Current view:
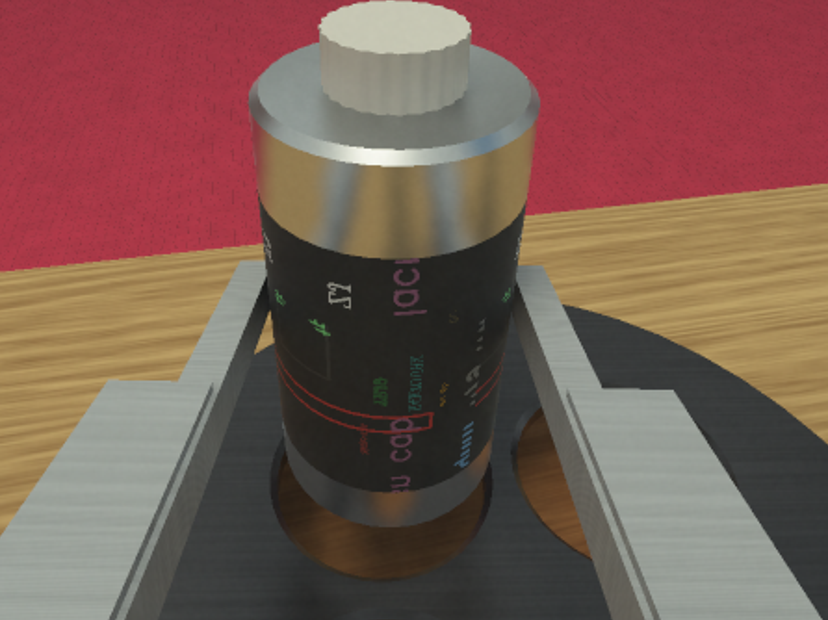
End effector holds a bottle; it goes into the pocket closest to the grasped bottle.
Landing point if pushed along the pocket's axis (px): [387, 465]
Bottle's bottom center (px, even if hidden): [388, 435]
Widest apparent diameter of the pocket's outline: 209 px
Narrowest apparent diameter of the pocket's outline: 183 px
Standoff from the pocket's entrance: 14.0 mm
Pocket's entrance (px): [381, 470]
